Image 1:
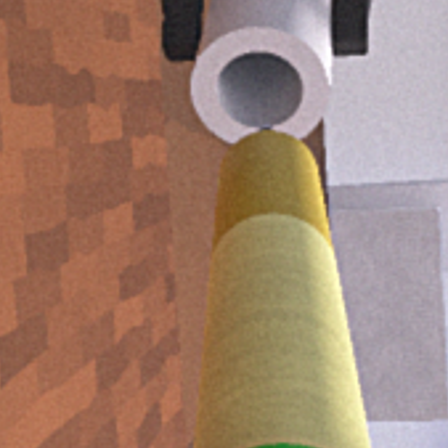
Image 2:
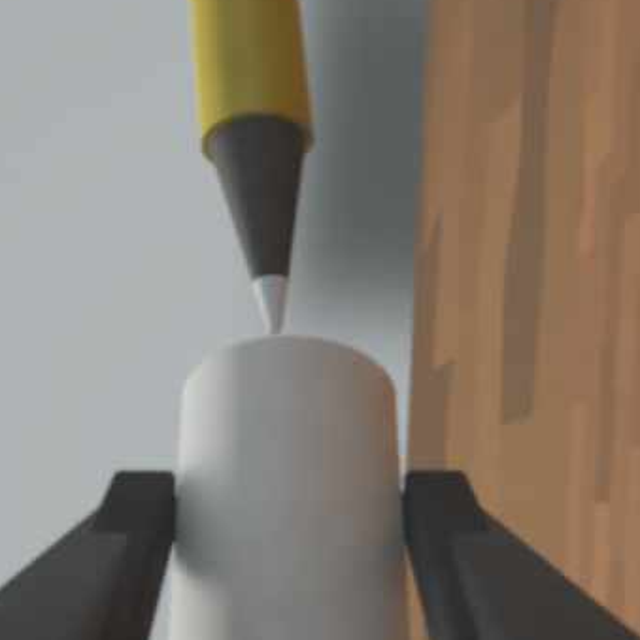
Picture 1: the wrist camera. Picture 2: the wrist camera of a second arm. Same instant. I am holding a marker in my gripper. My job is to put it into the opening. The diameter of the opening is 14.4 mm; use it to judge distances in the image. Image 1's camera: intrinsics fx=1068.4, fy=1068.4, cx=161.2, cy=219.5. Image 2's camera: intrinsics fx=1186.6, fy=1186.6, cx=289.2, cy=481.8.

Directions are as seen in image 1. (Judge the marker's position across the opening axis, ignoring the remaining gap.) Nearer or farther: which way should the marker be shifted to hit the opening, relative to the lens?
Nearer
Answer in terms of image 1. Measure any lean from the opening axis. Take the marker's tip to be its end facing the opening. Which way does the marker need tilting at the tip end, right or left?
Right
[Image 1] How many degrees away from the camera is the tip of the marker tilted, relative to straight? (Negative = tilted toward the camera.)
15.8°
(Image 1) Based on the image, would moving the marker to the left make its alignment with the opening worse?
No
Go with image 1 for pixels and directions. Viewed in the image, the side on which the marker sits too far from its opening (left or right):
Right
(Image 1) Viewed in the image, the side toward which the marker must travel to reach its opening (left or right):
Left
